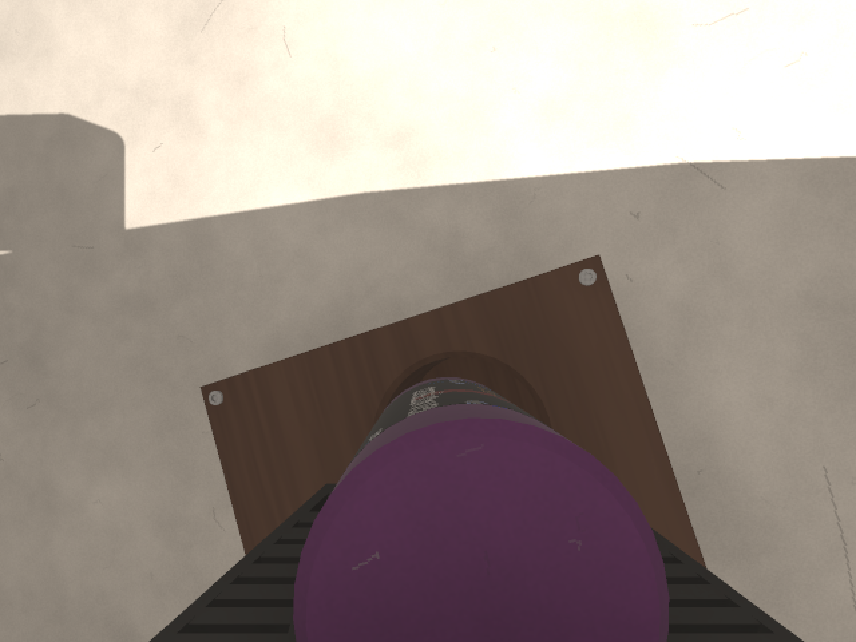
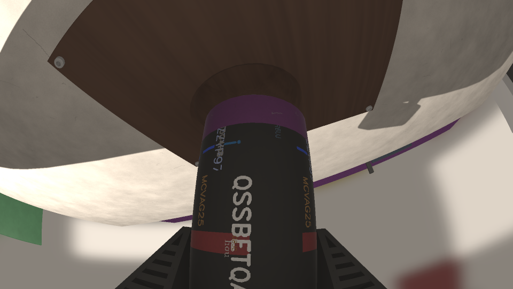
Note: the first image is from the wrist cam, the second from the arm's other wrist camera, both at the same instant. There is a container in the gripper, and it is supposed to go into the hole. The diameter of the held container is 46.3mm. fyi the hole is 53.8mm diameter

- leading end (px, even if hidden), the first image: (448, 455)
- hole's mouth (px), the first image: (459, 442)
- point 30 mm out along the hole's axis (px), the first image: (443, 464)
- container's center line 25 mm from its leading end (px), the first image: (452, 475)
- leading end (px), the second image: (255, 125)
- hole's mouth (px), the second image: (247, 109)
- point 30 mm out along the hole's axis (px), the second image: (259, 163)
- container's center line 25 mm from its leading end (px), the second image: (254, 176)
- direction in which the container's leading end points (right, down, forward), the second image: [0.01, -0.89, 0.45]
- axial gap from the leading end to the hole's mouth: 11.5 mm
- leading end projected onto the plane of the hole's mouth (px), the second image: (251, 107)
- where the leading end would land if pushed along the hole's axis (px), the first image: (454, 447)
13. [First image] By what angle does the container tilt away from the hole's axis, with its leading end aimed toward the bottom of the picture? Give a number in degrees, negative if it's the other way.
1
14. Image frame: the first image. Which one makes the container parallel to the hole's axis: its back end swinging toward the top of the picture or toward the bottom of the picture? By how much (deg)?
down, 1°
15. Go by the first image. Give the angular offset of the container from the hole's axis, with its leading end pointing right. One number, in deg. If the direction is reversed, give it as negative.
-12
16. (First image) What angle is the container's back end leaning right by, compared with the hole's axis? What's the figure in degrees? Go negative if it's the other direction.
12
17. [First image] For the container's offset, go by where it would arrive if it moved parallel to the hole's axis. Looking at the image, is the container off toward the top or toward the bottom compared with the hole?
It's off toward the bottom of the image.
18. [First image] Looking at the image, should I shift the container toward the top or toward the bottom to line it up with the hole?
Shift it toward the top of the image.
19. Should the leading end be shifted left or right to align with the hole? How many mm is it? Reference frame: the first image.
right, 1.8 mm
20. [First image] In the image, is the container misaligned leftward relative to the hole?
Yes
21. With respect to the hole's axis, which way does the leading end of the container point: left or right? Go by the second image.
right
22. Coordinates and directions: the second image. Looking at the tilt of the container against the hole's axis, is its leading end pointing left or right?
right
